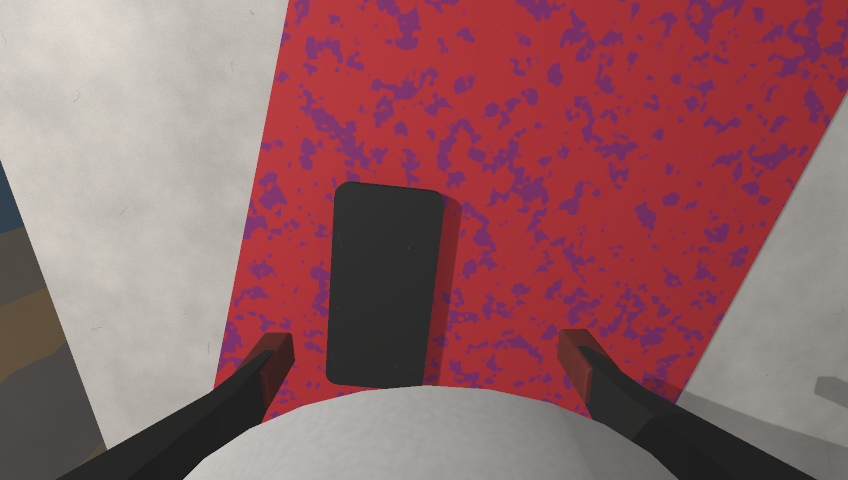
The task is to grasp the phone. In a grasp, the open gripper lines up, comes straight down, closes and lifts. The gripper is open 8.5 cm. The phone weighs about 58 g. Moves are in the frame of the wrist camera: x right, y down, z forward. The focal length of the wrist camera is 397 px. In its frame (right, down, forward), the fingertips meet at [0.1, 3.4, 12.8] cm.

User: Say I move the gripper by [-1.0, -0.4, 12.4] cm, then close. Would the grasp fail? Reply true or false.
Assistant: true

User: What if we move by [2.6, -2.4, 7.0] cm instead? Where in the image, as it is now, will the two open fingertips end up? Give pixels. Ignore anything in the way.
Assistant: [393, 261] and [563, 259]

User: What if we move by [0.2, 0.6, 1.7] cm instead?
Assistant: [315, 352] and [547, 349]

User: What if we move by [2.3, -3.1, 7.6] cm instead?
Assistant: [387, 247] and [552, 245]

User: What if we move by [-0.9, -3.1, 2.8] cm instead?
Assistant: [294, 248] and [510, 245]
